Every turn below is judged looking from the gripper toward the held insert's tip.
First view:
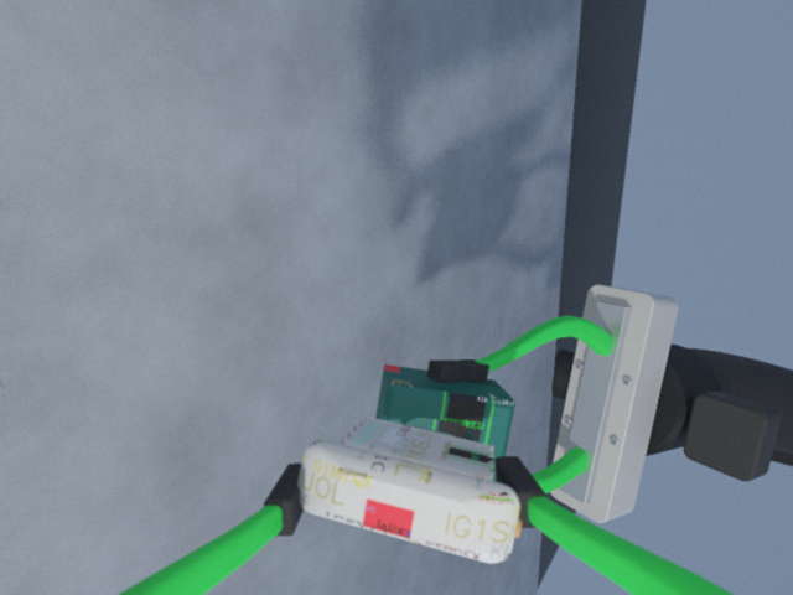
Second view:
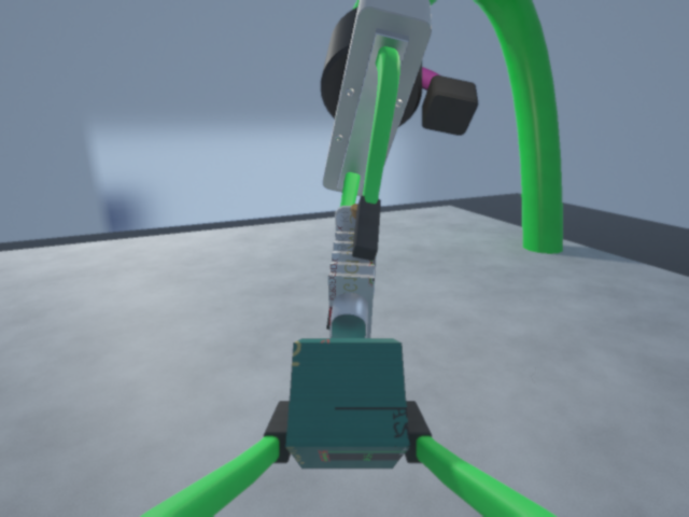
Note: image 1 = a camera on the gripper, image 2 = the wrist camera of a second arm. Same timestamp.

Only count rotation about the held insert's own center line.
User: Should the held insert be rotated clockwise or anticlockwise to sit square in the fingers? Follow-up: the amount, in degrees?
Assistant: Anticlockwise, 12°
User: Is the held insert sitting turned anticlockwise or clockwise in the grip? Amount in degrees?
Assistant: Clockwise, 12°
